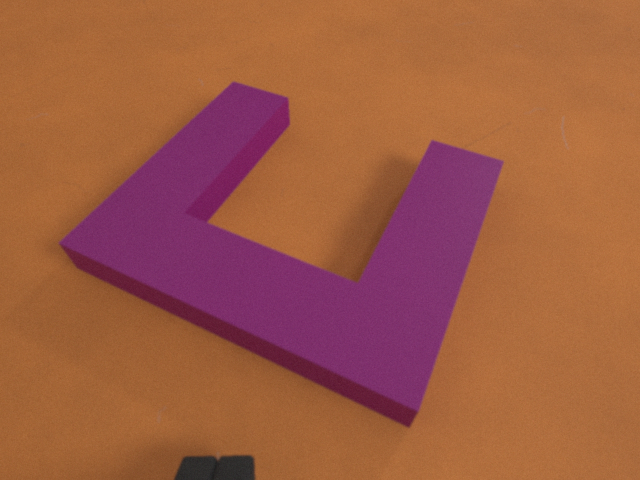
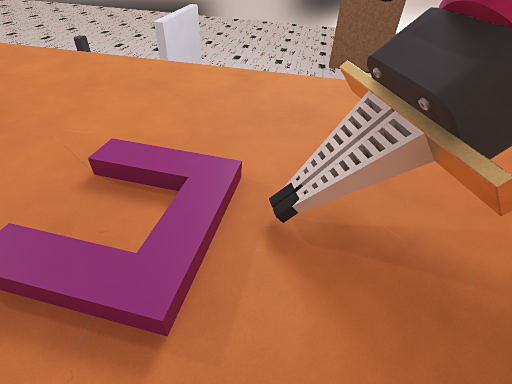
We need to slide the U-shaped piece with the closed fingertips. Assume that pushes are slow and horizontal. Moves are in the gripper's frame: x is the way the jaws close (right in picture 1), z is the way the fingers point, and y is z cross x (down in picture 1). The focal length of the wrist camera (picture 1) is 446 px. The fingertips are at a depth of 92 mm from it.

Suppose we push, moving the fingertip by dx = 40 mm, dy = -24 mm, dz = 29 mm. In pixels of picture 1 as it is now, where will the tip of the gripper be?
(391, 305)

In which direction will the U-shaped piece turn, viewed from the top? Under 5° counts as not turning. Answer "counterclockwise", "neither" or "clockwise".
counterclockwise

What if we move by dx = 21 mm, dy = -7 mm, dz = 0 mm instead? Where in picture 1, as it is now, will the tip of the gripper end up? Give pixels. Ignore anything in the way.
(320, 440)

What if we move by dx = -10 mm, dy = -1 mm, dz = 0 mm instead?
(168, 468)

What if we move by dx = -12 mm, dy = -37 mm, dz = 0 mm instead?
(147, 302)
